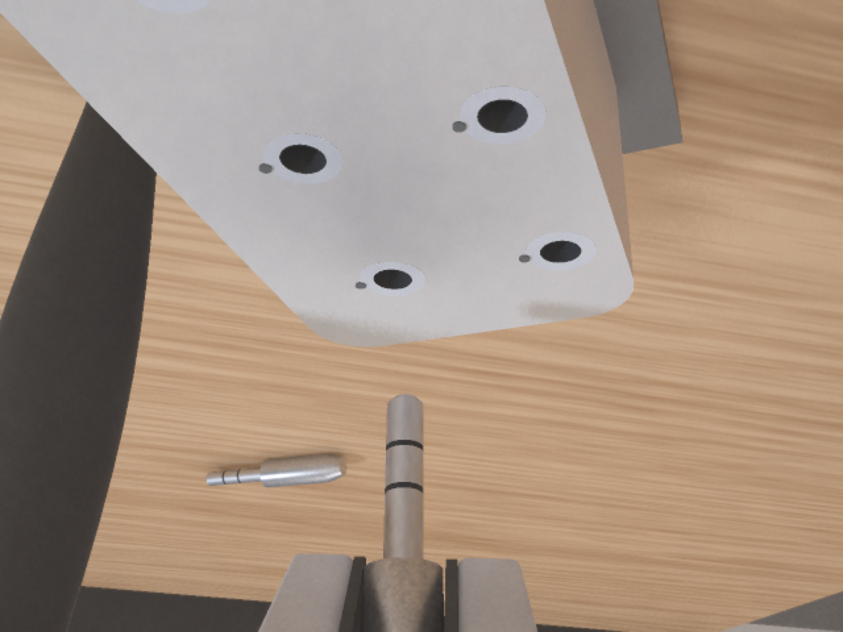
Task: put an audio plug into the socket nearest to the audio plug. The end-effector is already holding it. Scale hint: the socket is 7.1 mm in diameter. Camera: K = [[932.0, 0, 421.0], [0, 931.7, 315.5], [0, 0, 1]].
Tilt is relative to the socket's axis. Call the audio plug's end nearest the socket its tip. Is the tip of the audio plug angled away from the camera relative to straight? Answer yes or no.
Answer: yes

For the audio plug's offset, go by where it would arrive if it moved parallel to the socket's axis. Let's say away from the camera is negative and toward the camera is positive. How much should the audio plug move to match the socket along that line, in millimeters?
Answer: +3.8 mm

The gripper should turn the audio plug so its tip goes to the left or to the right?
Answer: So the tip goes to the right.

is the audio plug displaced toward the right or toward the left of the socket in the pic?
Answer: toward the right

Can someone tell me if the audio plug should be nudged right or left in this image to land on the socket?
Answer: It should be nudged left.

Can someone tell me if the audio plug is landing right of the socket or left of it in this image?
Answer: It's landing right of it.
